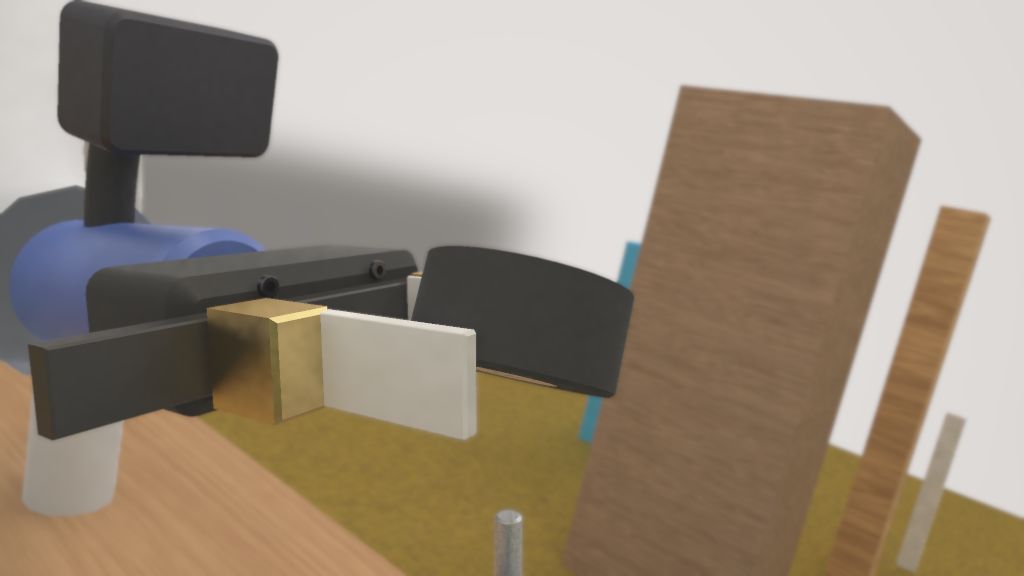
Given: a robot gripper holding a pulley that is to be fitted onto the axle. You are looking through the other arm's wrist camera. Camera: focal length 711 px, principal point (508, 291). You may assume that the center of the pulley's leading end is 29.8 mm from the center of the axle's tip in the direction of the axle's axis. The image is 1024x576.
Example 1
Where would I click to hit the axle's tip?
(508, 515)

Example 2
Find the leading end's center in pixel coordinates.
(508, 375)

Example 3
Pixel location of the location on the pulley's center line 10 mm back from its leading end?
(519, 325)

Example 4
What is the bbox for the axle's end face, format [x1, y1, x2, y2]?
[497, 510, 519, 520]

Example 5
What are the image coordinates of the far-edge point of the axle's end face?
(508, 510)

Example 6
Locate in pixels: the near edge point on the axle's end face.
(508, 520)

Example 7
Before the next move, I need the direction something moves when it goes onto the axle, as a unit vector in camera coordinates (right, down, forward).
[0.00, 0.99, 0.16]

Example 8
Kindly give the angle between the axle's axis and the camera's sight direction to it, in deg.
63

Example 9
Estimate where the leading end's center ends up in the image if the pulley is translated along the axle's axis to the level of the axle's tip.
(508, 518)

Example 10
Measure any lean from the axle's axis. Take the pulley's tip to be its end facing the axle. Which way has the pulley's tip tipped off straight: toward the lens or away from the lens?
Toward the lens, by 18°.

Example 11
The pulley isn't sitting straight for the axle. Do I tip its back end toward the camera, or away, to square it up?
Toward

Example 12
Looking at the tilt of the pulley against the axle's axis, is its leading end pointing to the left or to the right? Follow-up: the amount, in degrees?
13° left

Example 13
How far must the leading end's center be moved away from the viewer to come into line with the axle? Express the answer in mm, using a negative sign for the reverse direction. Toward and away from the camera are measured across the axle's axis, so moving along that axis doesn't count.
1

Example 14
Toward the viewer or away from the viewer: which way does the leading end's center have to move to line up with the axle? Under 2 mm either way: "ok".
ok

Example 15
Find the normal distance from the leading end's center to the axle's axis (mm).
1

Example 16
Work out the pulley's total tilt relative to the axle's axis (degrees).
22
